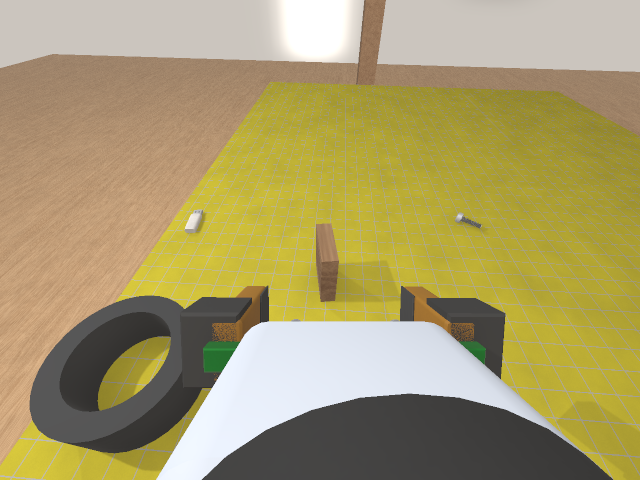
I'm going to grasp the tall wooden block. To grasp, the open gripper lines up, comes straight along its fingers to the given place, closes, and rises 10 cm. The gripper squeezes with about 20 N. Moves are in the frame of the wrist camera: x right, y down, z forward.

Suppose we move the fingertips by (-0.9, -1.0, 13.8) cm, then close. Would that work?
Yes
